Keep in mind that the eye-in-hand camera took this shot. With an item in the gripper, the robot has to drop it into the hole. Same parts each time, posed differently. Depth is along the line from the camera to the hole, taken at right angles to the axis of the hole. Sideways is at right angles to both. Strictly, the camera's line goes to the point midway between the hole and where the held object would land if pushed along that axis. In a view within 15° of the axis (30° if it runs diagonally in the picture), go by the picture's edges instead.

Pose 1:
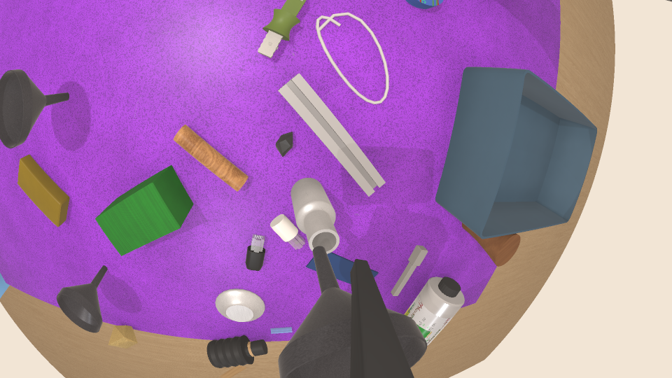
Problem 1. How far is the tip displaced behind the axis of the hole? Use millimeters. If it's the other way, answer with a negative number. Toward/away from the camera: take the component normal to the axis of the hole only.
-1.3

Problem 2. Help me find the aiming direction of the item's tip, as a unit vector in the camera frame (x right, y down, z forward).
[-0.23, -0.43, 0.87]

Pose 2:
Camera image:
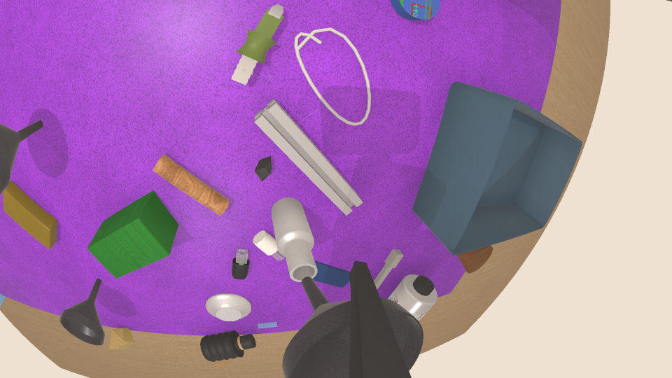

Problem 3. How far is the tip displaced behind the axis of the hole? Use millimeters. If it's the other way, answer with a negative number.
-6.0

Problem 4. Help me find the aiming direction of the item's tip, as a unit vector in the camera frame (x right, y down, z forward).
[-0.36, -0.12, 0.92]

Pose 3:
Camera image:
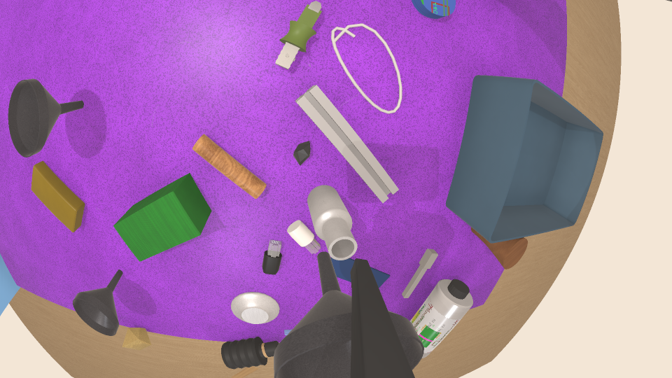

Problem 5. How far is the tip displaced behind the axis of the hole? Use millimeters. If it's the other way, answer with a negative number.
-7.6

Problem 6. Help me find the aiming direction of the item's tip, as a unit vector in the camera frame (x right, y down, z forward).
[-0.17, -0.37, 0.91]

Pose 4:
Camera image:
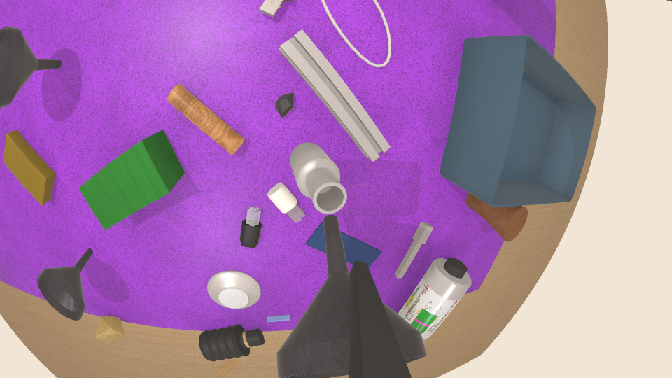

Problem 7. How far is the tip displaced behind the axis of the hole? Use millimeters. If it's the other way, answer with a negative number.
+6.7

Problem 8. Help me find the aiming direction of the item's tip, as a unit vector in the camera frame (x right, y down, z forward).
[-0.12, -0.69, 0.71]

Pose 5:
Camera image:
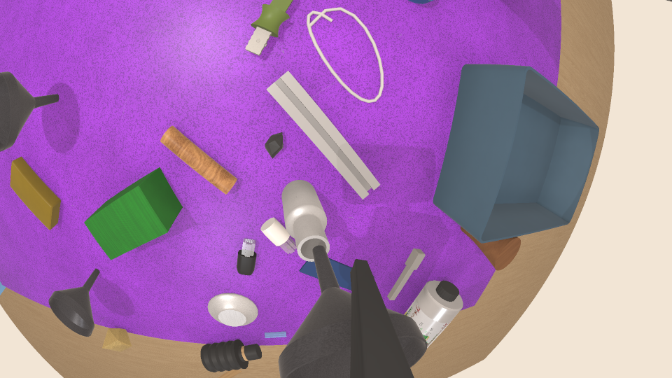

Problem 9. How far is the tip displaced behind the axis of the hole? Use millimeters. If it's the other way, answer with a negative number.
+1.3

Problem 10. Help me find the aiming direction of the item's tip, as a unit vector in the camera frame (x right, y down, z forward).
[-0.24, -0.43, 0.87]

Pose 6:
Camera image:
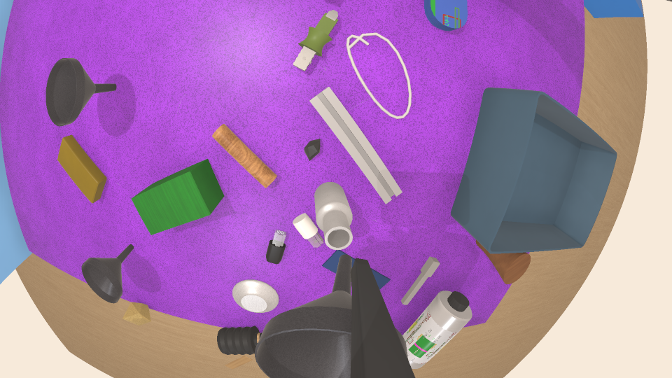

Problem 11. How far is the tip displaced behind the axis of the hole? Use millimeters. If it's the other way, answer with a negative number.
+0.5

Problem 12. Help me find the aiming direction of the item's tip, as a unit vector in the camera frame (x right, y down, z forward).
[0.10, -0.32, 0.94]

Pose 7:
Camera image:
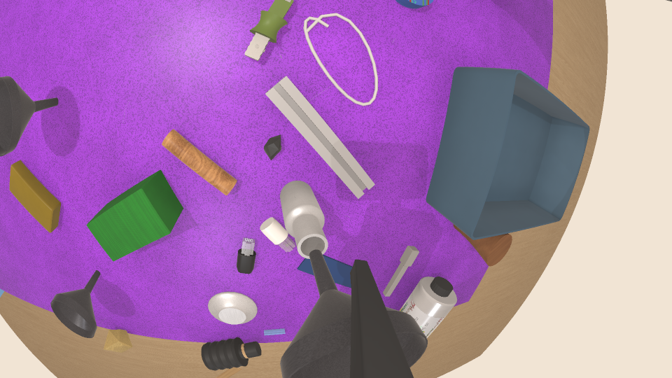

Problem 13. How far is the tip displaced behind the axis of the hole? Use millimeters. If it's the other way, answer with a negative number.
0.0

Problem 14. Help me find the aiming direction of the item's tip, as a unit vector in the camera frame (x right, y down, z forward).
[-0.27, -0.40, 0.88]

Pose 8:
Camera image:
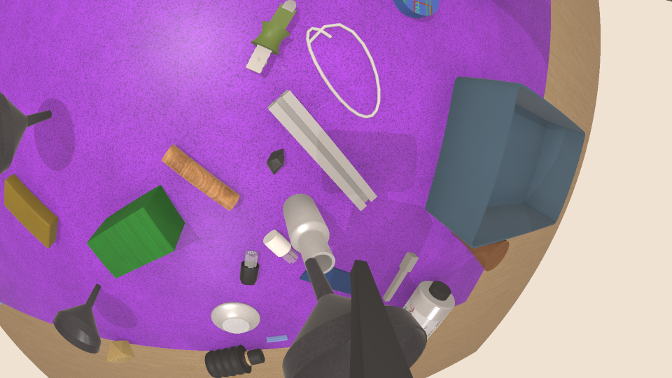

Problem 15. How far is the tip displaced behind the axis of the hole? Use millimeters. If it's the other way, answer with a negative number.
-6.4

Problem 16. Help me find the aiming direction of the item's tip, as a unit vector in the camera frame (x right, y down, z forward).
[-0.32, -0.32, 0.89]
